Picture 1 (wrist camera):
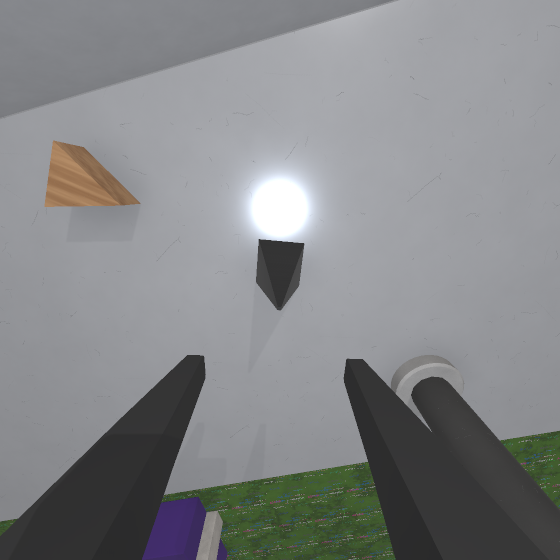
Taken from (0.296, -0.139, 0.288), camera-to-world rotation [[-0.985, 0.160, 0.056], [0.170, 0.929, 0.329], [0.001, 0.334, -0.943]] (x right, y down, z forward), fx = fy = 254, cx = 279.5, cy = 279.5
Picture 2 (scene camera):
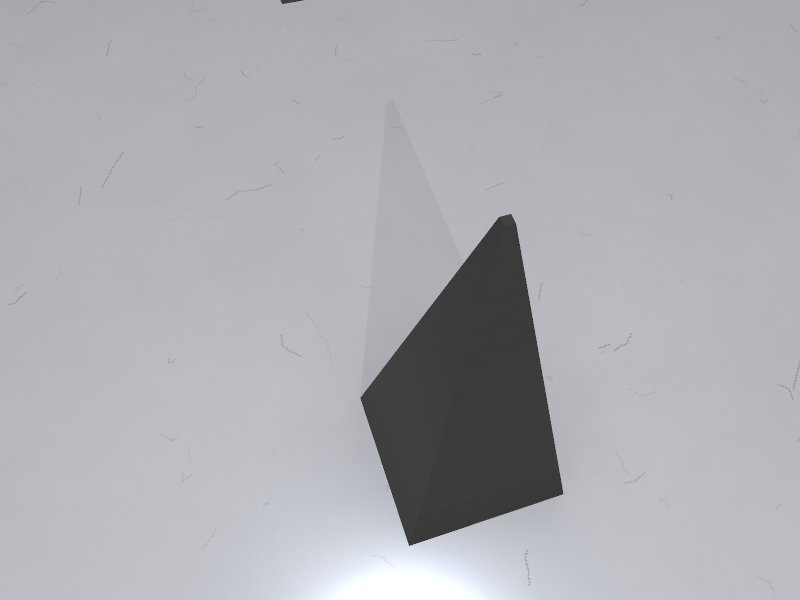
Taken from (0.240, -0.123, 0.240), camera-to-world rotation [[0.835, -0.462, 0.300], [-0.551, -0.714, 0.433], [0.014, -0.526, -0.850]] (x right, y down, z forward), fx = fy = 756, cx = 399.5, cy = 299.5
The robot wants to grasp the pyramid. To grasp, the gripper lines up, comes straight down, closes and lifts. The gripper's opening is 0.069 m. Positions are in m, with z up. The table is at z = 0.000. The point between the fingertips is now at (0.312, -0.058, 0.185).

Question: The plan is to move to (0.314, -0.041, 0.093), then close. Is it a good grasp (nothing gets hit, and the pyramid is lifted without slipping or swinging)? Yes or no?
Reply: No

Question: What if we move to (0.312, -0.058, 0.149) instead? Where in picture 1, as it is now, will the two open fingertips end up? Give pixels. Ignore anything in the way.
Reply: (220, 328) and (331, 331)

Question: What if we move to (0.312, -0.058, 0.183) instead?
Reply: (205, 364) and (344, 367)

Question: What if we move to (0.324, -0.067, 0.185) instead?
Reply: (176, 354) and (318, 357)

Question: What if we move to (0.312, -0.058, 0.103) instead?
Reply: (233, 298) and (320, 301)

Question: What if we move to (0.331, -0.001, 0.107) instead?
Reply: (227, 364) and (307, 366)

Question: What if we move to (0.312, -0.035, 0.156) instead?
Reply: (227, 366) and (337, 369)

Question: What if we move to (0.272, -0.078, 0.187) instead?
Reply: (277, 320) and (430, 324)

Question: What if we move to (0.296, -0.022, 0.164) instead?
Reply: (256, 388) and (368, 391)
